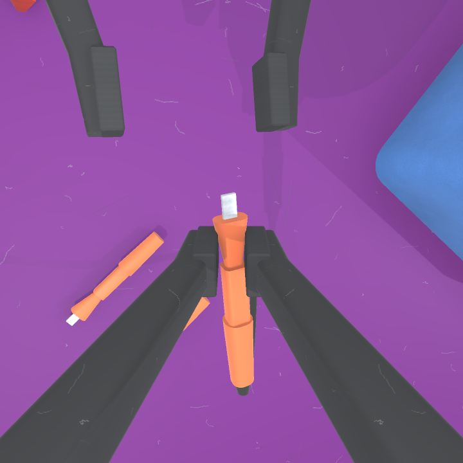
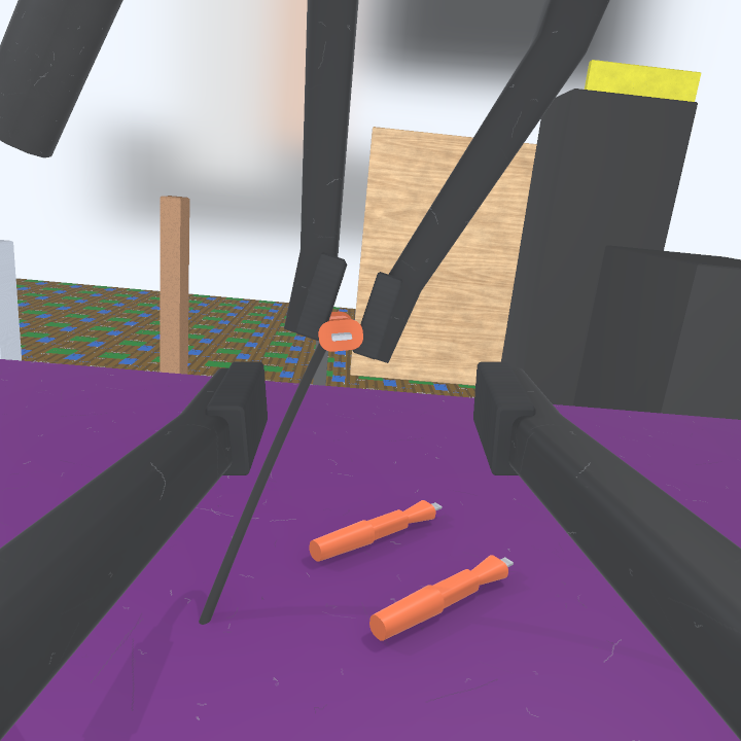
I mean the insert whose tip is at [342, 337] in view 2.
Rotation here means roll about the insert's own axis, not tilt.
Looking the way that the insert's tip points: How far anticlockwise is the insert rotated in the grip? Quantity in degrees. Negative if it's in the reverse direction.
-23
